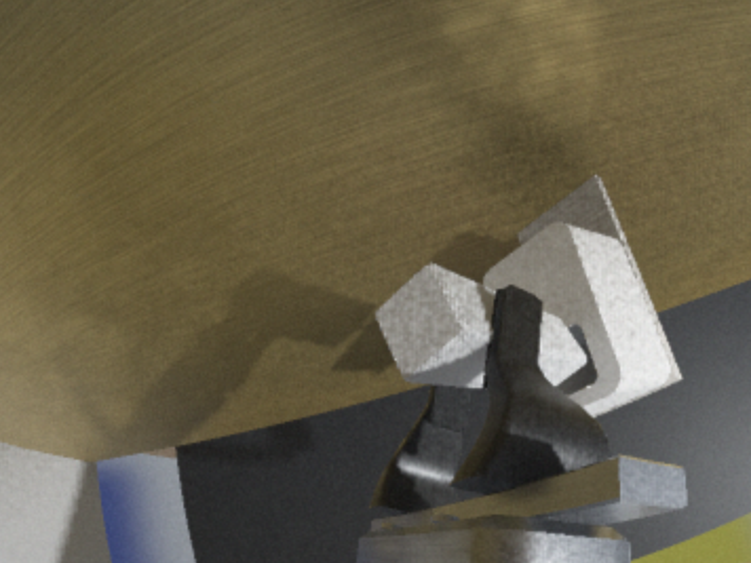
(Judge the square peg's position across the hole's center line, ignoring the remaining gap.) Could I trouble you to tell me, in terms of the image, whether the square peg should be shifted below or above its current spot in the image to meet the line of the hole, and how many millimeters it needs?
Below, 2.8 mm
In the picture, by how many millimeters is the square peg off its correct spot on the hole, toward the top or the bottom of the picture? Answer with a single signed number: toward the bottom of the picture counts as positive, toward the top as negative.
-2.8 mm
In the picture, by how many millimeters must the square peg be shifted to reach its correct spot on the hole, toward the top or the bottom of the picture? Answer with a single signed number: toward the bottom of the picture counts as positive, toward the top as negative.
+2.8 mm
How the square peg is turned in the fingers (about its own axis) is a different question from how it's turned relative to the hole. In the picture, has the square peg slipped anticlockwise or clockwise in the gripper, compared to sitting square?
anticlockwise
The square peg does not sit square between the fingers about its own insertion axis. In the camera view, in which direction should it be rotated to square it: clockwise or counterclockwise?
Clockwise
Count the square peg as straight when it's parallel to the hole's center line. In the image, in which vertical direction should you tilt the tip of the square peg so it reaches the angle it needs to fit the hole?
Up
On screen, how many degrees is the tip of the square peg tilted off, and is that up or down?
5.5°, down
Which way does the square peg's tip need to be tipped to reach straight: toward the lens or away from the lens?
Toward the lens, by 17.6°.
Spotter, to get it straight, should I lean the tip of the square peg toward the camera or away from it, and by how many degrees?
Toward the camera, 17.6°
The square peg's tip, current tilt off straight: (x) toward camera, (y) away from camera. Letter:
y
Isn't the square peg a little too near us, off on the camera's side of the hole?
Yes
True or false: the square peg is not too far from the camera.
True
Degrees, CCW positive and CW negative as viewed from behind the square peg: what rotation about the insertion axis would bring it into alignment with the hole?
-15.3°
